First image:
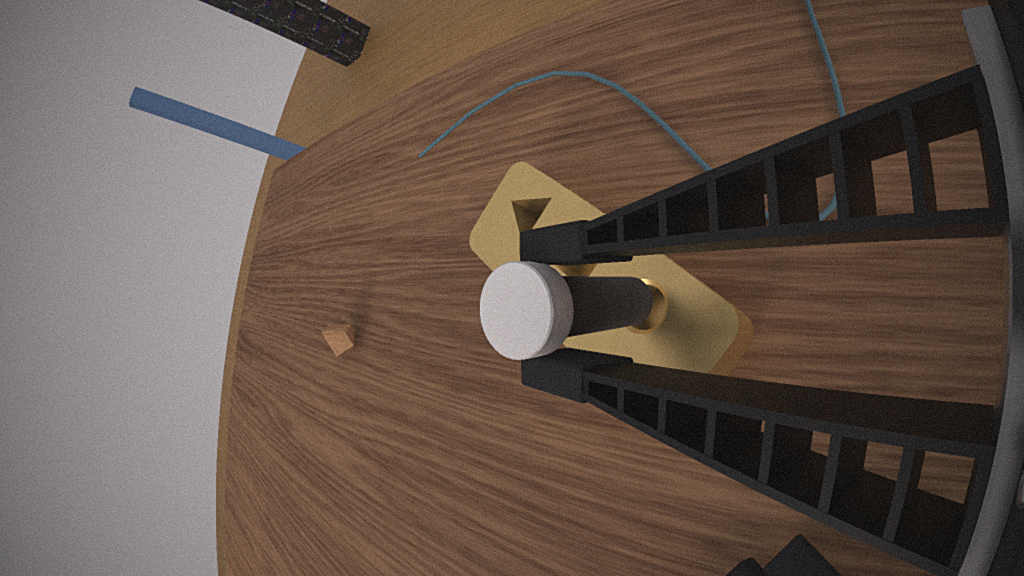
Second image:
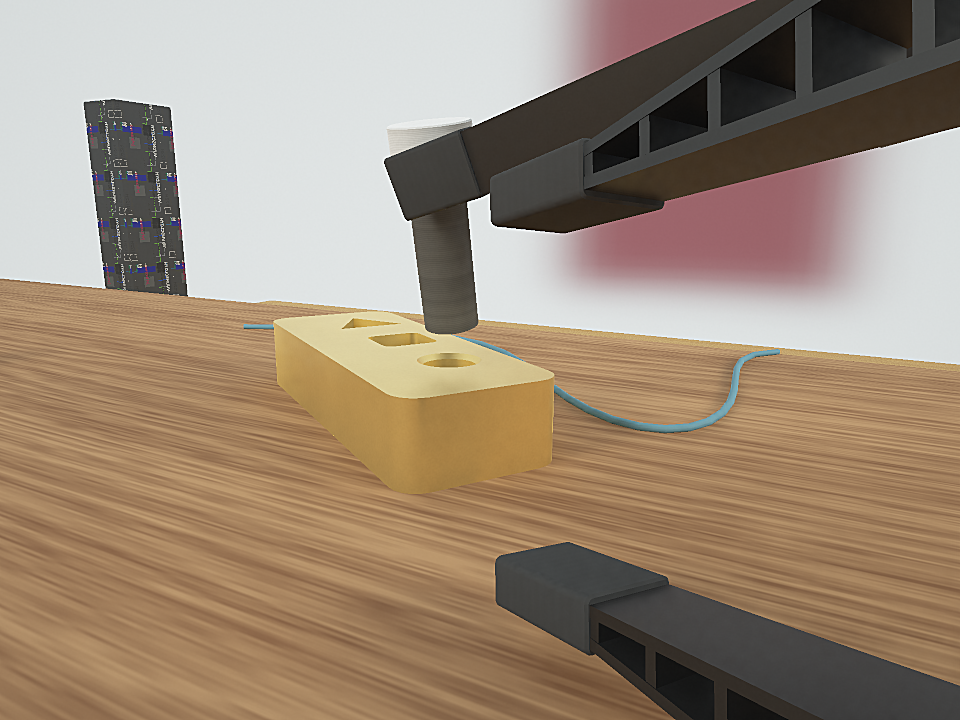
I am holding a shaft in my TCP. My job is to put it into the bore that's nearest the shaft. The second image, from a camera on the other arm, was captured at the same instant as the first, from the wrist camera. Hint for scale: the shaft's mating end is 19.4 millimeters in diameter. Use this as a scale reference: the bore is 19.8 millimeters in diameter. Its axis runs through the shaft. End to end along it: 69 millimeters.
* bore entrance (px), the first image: [642, 306]
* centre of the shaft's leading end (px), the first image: [630, 301]
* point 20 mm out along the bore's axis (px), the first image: [620, 298]
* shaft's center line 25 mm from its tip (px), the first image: [598, 303]
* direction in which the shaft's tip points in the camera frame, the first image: [0.68, -0.02, 0.74]
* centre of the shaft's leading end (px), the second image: [451, 324]
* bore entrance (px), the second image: [449, 359]
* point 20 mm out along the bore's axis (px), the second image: [449, 305]
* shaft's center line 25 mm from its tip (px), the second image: [444, 257]
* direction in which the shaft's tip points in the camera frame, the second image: [0.09, 0.91, 0.40]
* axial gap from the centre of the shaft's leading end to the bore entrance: 13.3 mm
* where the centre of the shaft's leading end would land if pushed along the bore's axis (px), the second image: [451, 360]
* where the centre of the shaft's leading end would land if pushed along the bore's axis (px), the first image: [644, 306]

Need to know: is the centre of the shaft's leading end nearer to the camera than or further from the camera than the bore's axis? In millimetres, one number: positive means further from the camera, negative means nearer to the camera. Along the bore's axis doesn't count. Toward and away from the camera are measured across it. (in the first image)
-1.1

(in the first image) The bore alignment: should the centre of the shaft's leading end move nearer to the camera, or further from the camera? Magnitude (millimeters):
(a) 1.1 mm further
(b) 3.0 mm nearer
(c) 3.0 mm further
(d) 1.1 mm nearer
a

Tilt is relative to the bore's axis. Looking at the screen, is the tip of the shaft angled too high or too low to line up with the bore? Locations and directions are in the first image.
Too high

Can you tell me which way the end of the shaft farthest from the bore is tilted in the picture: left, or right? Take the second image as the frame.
Left

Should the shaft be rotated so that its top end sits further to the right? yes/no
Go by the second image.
yes
